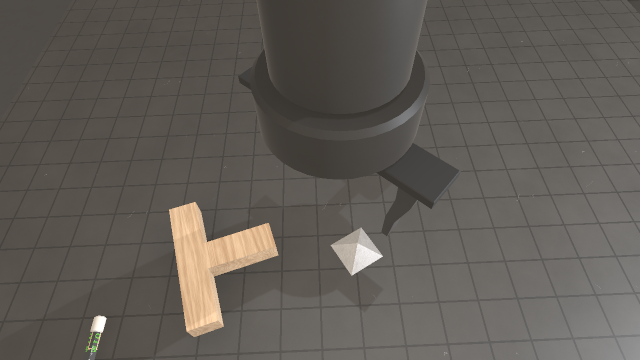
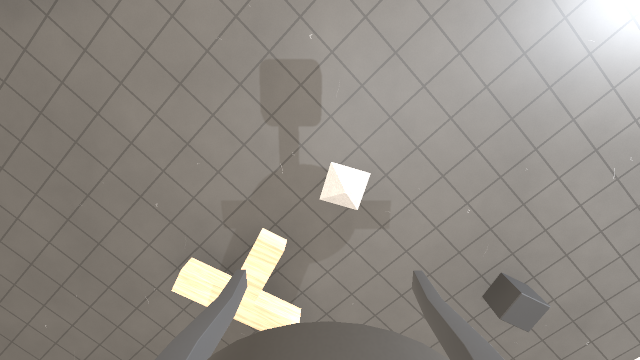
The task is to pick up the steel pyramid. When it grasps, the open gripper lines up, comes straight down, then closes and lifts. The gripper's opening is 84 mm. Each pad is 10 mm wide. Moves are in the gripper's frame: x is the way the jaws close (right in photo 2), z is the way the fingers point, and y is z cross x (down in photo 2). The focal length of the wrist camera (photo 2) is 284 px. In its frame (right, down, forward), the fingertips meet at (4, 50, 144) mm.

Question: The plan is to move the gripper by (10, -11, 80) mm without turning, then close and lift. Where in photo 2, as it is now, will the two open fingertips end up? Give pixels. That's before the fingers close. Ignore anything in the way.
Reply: (287, 202) and (396, 202)

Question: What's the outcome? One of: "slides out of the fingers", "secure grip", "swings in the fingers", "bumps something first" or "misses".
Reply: misses
